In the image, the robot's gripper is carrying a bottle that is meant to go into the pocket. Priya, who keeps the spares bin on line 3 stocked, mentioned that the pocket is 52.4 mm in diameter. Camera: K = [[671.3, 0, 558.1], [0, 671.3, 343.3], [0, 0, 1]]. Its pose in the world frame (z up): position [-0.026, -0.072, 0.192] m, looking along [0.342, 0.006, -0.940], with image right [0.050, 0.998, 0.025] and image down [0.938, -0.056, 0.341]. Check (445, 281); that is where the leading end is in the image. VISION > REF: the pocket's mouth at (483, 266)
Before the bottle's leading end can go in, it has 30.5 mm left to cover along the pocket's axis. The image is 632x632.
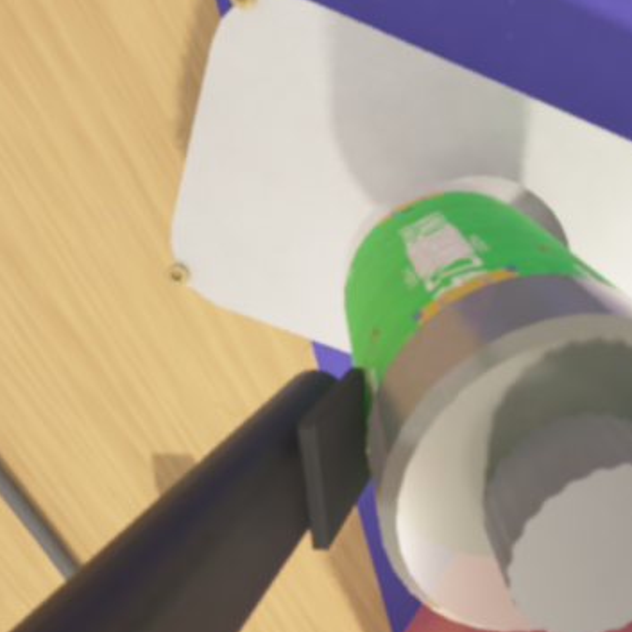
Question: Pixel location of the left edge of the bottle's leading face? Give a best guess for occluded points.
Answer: (350, 291)
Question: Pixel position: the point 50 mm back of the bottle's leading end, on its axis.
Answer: (495, 363)
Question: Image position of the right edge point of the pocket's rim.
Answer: (571, 265)
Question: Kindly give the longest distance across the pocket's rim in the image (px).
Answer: 178 px
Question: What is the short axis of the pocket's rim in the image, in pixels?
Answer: 170 px
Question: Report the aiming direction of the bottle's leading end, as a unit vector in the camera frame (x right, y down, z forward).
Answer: [-0.33, -0.39, 0.86]
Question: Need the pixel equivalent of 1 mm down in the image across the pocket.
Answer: 3.3
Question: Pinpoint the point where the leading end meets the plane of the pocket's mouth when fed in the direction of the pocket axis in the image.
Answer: (459, 254)
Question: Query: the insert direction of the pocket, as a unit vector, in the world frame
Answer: [0.00, 0.00, -1.00]
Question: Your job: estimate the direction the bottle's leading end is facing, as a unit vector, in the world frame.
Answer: [-0.09, -0.30, -0.95]
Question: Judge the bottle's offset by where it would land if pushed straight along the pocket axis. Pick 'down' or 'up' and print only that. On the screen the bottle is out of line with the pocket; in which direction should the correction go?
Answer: down
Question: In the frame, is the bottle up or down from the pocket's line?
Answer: It's up from the line in the frame.
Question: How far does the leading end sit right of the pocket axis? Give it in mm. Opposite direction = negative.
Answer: -7
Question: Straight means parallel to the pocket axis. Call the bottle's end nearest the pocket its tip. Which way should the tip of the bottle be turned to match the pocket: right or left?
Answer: Right
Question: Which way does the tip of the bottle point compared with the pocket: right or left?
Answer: Left
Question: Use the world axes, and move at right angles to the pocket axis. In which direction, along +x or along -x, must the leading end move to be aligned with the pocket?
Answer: +x
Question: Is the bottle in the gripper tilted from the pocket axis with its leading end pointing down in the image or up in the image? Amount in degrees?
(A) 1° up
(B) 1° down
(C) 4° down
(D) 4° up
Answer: D
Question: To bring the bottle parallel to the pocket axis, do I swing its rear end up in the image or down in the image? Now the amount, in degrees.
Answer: up, 4°
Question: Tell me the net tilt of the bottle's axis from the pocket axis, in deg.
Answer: 18°
